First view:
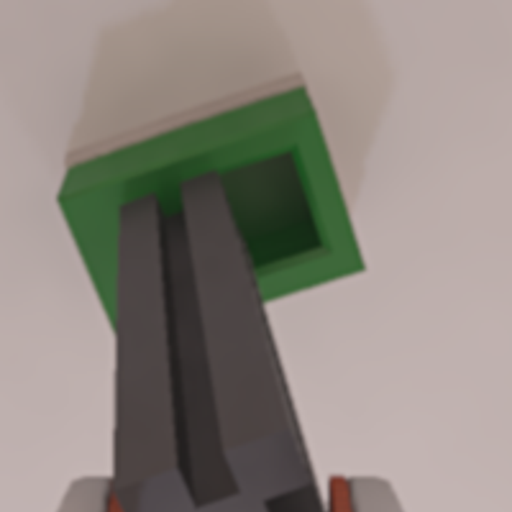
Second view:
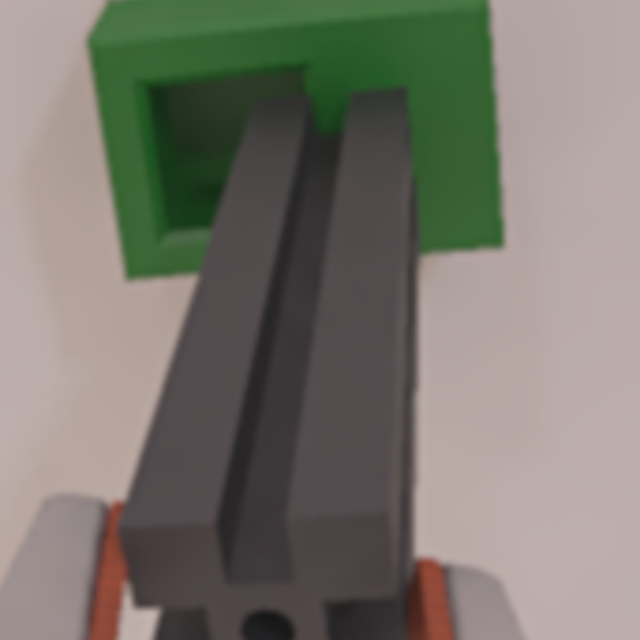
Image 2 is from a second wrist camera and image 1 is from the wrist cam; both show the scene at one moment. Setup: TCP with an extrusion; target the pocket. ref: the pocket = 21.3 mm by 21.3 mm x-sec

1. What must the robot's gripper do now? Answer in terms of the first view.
Tilt the extrusion's tail end 3° to the left, pivoting on its tip. Move the extrusion 14.2 mm to the right and 1.3 mm nearer to the camera. Then guide it straight in.
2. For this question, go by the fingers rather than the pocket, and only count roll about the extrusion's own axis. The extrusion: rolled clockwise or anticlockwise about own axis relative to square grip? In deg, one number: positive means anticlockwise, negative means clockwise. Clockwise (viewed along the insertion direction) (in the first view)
20
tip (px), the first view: (185, 232)
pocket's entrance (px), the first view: (257, 218)
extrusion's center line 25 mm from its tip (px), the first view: (192, 277)
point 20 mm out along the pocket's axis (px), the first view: (263, 254)
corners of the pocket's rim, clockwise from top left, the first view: (187, 187), (292, 152), (324, 249), (223, 282)
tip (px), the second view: (339, 164)
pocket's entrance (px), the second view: (233, 156)
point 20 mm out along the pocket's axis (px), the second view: (223, 211)
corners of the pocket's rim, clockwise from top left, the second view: (144, 89), (304, 73), (320, 222), (166, 236)
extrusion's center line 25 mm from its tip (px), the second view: (328, 235)
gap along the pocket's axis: 0.7 mm
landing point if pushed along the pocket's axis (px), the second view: (339, 162)
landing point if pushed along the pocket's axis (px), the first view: (185, 231)
